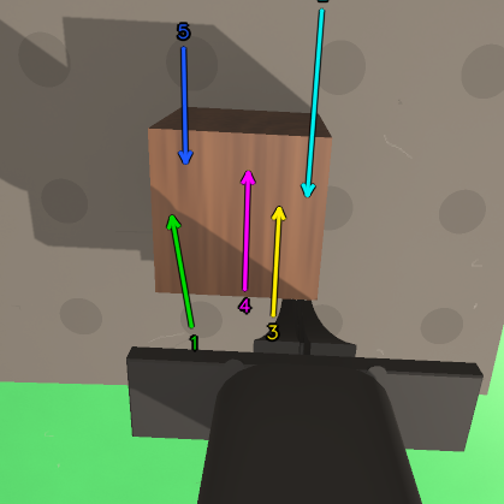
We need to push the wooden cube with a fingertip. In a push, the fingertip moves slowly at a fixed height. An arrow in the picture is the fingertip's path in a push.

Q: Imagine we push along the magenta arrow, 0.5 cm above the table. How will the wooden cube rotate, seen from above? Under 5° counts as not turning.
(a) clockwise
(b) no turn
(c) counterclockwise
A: b

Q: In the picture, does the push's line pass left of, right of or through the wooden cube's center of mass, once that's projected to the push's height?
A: Through it

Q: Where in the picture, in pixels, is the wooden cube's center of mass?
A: [244, 195]

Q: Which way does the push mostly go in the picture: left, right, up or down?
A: up

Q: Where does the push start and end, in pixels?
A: From [244, 289] to [248, 173]
